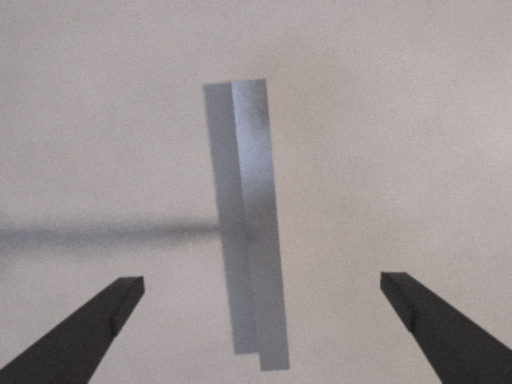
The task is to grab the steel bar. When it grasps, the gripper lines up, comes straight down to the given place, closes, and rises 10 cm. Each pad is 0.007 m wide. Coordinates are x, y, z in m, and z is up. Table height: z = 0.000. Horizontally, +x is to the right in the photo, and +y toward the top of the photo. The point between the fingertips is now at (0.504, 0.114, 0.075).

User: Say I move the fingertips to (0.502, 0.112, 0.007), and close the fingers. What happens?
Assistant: It's held firmly, and lifts cleanly.

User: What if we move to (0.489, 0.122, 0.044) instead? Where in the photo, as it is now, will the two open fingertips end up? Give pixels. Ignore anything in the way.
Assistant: (132, 237) and (328, 233)

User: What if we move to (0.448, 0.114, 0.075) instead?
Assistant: (1, 282) and (233, 278)

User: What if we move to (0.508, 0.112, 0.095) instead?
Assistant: (141, 318) and (412, 314)

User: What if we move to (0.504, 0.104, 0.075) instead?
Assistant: (146, 307) and (378, 303)

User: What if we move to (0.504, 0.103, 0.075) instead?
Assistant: (146, 309) and (377, 306)

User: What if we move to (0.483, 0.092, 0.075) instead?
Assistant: (96, 334) and (322, 330)
